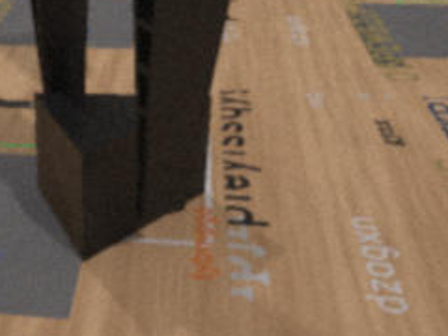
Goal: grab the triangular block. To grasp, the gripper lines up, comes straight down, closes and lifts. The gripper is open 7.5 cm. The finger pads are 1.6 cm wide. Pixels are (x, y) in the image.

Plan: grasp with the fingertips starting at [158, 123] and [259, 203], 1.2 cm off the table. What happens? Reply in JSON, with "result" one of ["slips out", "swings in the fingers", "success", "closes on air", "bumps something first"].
{"result": "success"}
